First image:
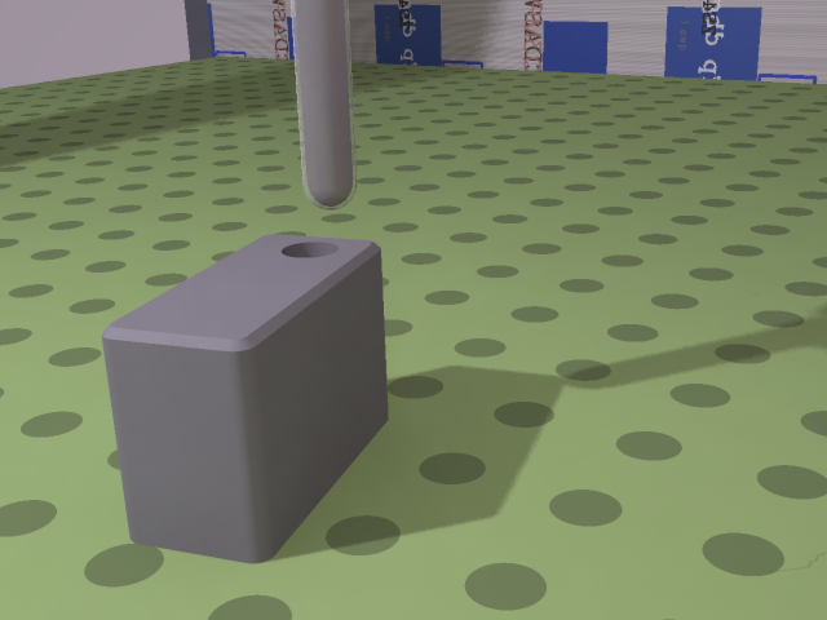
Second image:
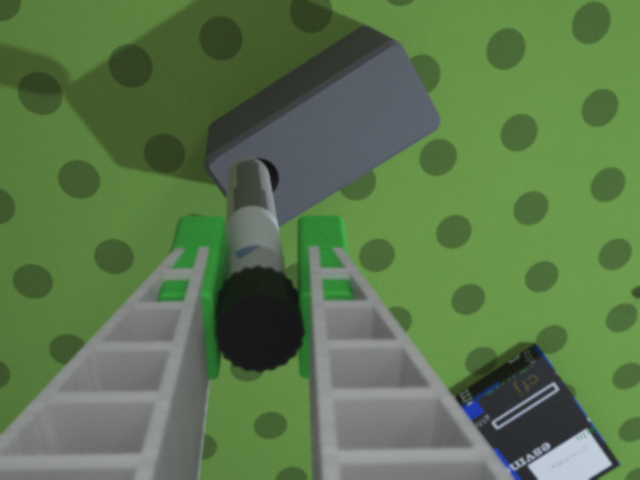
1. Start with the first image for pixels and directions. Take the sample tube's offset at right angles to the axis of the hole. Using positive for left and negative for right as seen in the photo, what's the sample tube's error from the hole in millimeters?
-6 mm
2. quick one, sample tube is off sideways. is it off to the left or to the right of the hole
to the right
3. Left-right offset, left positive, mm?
-6 mm
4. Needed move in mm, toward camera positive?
-3 mm
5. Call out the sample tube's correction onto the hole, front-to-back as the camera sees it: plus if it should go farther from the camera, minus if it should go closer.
+3 mm
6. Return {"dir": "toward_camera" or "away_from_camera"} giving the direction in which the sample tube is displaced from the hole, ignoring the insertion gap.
{"dir": "toward_camera"}
